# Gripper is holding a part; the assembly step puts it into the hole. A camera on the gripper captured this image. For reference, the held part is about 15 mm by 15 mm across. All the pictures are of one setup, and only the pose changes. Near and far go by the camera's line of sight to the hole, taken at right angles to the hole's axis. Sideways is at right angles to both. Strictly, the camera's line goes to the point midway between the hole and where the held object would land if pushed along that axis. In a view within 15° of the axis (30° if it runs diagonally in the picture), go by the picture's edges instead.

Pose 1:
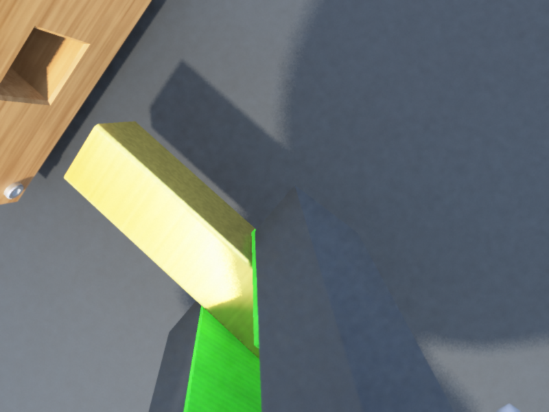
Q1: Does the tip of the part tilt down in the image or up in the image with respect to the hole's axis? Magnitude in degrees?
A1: 0°
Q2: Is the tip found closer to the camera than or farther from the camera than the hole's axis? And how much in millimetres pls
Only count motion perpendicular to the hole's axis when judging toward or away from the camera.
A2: 4.0 mm farther
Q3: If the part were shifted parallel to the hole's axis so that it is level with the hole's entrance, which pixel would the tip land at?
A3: [37, 90]

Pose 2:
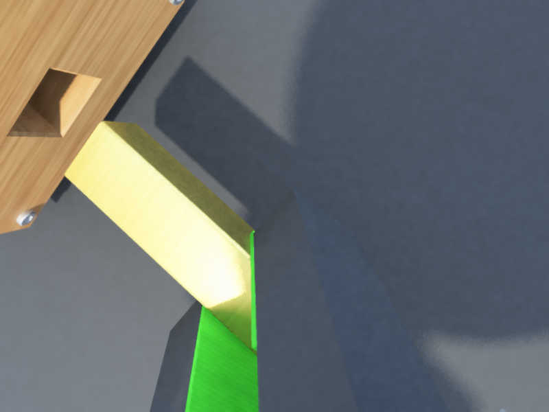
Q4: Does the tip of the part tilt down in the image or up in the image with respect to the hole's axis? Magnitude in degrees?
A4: 0°
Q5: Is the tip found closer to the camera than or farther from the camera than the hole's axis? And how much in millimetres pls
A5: 0.6 mm farther
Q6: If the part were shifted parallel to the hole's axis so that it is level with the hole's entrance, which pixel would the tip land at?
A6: [57, 107]

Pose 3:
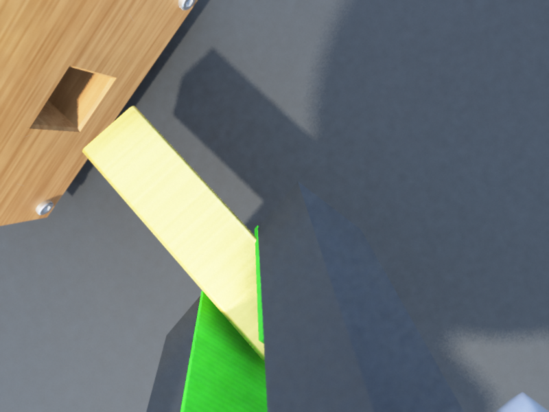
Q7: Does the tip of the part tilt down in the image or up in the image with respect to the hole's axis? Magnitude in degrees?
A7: 5° up
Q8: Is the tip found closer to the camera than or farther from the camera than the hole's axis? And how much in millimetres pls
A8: 4.1 mm closer
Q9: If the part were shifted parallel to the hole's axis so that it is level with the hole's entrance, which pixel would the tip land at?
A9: [70, 92]

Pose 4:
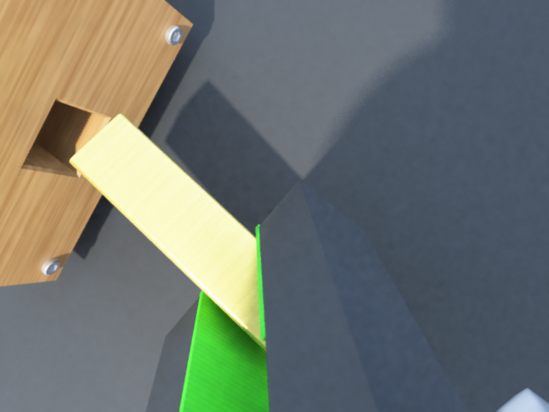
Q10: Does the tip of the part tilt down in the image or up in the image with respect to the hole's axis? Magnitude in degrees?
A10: 7° up
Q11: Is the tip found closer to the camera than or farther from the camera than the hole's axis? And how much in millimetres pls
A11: 3.5 mm closer
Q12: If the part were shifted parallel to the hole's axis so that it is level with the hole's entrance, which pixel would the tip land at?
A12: [69, 122]

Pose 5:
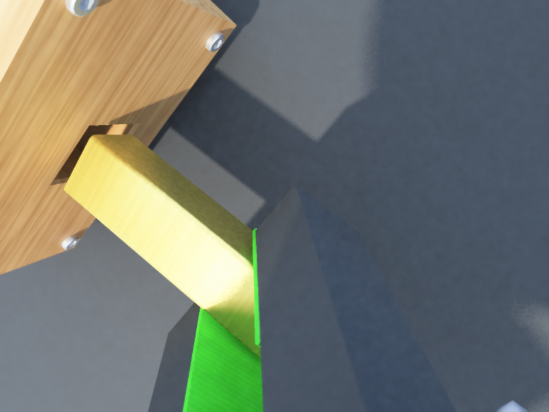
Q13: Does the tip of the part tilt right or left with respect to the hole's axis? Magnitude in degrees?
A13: 6° left
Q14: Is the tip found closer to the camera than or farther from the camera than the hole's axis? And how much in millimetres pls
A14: 1.9 mm closer
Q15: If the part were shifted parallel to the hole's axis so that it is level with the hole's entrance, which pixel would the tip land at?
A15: [91, 153]

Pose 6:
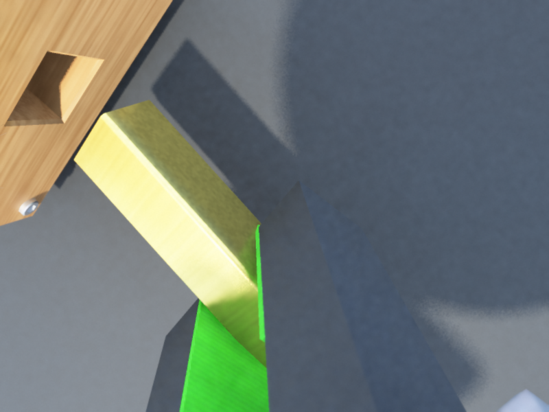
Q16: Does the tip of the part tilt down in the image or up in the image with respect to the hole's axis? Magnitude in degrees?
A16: 6° up
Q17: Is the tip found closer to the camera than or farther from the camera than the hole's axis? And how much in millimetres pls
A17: 3.8 mm farther
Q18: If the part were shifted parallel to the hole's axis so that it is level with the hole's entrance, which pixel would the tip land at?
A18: [70, 91]

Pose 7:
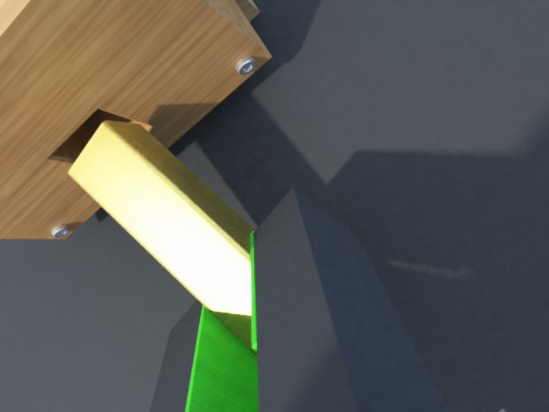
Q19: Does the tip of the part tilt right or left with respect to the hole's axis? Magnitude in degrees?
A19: 19° left
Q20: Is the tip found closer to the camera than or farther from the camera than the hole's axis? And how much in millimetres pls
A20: 3.5 mm closer
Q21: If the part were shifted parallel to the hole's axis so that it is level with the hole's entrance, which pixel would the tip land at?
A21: [99, 134]

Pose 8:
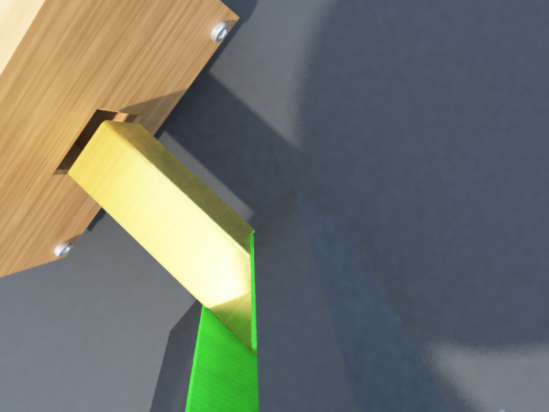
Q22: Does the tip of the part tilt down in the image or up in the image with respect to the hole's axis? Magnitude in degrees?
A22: 0°
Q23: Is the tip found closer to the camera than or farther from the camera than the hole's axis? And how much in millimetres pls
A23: 0.0 mm
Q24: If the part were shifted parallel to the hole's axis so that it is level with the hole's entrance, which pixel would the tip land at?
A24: [100, 143]
